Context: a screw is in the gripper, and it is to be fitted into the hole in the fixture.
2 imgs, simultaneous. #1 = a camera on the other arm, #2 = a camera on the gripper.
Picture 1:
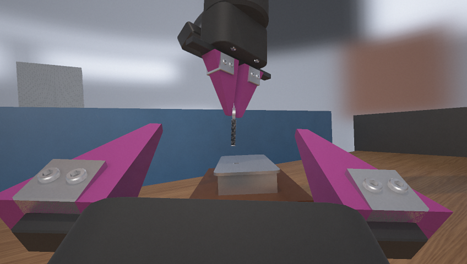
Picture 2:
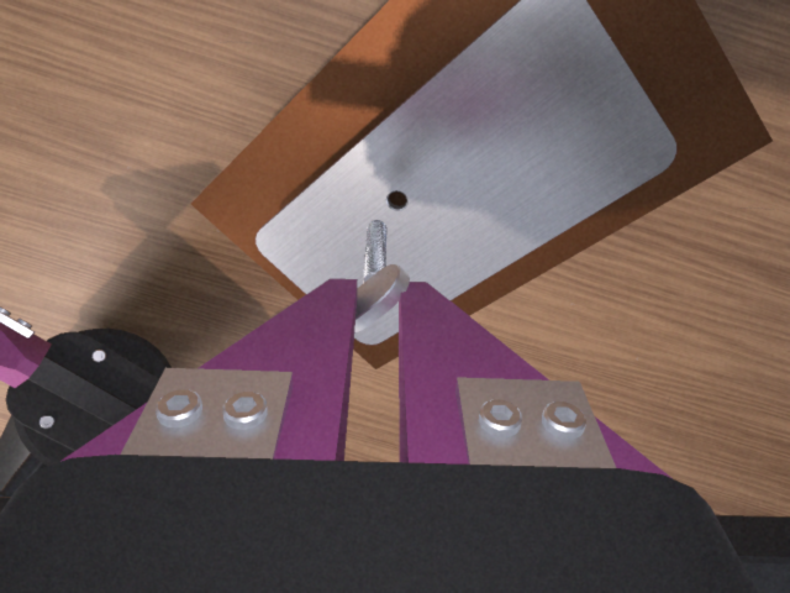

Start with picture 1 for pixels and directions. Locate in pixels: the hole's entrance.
(236, 163)

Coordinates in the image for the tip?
(233, 145)

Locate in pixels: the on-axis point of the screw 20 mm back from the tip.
(233, 125)

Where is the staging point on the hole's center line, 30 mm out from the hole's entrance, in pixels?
(234, 132)

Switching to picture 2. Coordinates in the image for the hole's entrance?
(397, 200)

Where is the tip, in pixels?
(377, 228)

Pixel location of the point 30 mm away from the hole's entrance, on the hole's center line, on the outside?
(378, 259)

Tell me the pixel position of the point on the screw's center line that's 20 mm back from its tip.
(374, 268)

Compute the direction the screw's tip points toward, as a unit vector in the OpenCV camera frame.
[-0.01, -0.55, 0.84]

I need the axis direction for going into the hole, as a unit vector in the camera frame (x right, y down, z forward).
[0.15, -0.59, 0.79]

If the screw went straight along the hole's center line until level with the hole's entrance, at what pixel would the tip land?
(388, 197)

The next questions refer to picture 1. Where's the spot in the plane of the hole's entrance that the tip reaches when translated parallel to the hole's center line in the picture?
(233, 163)

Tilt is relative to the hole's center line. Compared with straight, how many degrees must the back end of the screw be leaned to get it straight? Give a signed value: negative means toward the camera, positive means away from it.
-9°

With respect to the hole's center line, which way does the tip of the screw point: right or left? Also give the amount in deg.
4 degrees left

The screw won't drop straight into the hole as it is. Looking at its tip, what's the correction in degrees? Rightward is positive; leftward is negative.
+4°

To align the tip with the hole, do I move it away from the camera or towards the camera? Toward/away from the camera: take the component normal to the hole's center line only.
away
